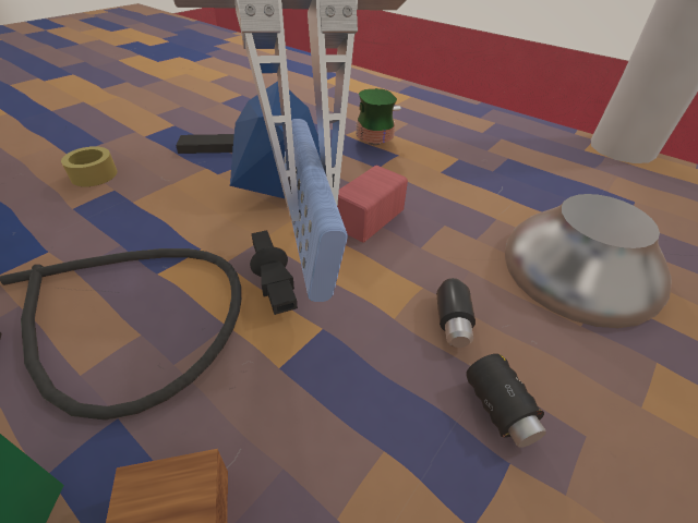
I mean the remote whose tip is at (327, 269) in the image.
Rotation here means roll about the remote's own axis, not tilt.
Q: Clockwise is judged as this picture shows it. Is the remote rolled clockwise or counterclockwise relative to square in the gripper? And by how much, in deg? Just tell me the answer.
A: Clockwise, 8 degrees
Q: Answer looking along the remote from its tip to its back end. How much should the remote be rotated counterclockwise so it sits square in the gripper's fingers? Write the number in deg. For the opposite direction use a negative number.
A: 8
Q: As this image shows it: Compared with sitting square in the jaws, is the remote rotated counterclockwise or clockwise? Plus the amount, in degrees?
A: Clockwise, 8 degrees
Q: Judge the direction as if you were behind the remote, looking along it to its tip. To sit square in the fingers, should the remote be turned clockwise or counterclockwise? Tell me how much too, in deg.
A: Clockwise, 8 degrees
